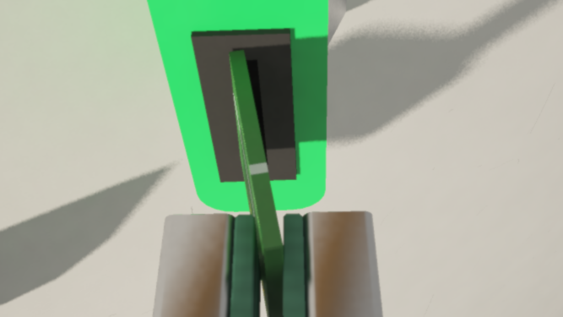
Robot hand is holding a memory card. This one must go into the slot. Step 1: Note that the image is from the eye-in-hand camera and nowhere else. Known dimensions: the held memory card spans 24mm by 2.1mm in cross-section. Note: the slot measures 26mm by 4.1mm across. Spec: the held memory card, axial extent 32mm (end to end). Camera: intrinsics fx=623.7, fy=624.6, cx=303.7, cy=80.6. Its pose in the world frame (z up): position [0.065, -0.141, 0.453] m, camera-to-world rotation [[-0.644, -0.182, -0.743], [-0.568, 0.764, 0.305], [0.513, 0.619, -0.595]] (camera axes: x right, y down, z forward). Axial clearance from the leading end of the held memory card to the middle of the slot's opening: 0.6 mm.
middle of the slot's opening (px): [250, 117]
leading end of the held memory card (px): [241, 107]
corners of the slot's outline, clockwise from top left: [229, 60], [257, 59], [268, 164], [244, 165]
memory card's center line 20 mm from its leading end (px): [261, 215]
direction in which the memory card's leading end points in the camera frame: [-0.20, -0.70, 0.69]
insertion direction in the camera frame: [-0.03, -0.73, 0.69]
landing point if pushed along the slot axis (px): [241, 104]
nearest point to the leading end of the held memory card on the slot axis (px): [250, 120]
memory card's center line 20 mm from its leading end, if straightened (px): [235, 220]
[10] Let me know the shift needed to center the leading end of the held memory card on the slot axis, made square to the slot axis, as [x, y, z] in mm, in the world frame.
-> [-3.0, 1.8, 0.5]
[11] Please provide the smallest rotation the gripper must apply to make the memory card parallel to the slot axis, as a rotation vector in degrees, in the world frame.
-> [-7, 7, 1]
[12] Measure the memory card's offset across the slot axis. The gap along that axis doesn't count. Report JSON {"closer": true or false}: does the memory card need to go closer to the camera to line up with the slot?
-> {"closer": false}
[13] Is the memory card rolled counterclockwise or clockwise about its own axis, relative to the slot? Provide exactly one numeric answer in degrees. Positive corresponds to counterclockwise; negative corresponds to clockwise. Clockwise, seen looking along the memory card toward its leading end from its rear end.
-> -1
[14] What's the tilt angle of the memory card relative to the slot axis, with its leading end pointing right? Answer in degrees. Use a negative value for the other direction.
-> -10
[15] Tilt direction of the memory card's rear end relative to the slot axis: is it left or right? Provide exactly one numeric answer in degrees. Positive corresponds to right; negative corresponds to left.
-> 10
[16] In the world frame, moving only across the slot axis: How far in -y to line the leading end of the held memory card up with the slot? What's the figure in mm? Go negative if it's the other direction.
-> -1.8
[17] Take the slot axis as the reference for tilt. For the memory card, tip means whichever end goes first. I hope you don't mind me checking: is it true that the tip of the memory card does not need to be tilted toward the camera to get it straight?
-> No
